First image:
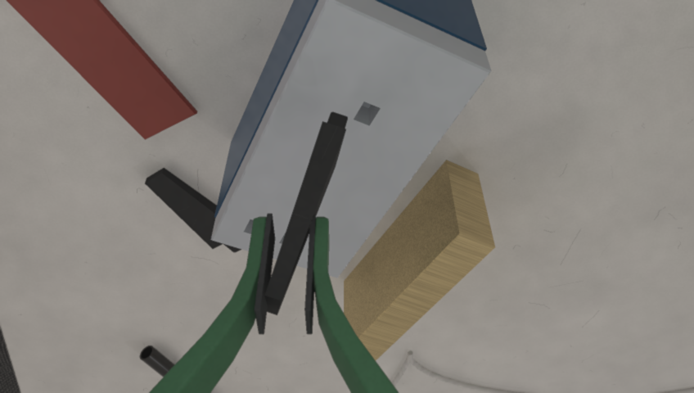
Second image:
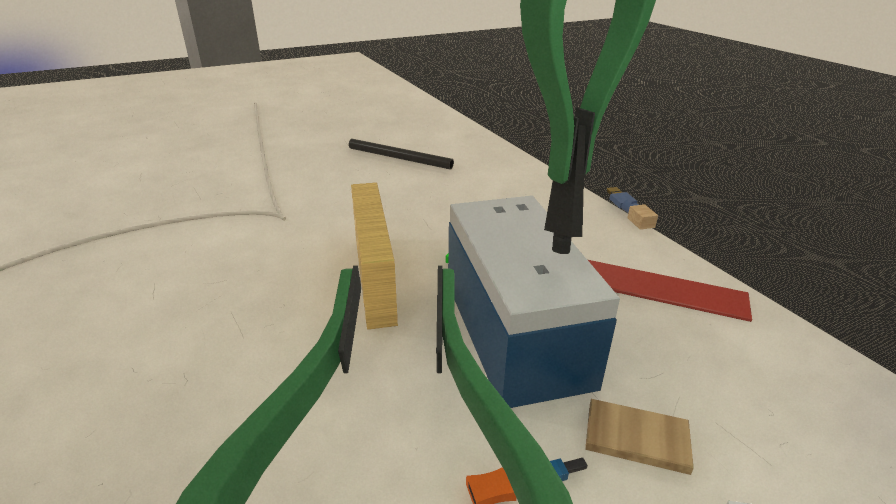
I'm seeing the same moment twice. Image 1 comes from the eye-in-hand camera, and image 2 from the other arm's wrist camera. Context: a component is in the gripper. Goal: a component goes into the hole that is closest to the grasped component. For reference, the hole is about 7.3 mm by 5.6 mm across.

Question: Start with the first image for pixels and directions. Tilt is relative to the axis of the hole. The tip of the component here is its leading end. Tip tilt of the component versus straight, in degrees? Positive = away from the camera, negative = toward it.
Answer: -14°
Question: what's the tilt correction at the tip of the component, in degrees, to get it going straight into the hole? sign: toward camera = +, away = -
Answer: -14°
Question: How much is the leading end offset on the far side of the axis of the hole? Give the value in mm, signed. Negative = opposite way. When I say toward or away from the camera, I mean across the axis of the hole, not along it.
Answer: -3.7
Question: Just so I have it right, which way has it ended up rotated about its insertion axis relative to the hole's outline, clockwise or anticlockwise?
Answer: Anticlockwise
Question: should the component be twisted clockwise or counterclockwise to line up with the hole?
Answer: clockwise
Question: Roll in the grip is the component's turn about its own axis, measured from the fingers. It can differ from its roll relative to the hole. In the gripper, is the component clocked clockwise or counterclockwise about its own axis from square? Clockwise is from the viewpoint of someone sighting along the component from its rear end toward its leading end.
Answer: clockwise
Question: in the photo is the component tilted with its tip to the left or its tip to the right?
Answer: right
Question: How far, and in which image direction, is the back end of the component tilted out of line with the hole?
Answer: 16° to the left
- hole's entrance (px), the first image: [366, 113]
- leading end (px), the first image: [338, 120]
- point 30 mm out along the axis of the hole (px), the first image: [369, 180]
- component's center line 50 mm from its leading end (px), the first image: [283, 272]
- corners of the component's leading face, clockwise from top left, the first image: [332, 111], [347, 116], [344, 128], [329, 123]
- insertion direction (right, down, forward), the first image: [0.00, -0.69, 0.72]
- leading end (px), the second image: [560, 252]
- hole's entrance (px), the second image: [541, 269]
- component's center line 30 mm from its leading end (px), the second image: [567, 189]
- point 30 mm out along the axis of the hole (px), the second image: [548, 214]
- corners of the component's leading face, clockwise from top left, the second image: [553, 251], [560, 251], [568, 253], [561, 254]
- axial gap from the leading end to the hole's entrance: 7.9 mm
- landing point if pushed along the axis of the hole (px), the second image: [558, 266]
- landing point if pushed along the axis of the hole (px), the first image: [338, 104]
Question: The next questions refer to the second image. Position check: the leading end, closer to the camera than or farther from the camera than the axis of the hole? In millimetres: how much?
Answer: farther, 4.7 mm
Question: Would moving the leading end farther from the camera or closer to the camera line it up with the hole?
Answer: closer
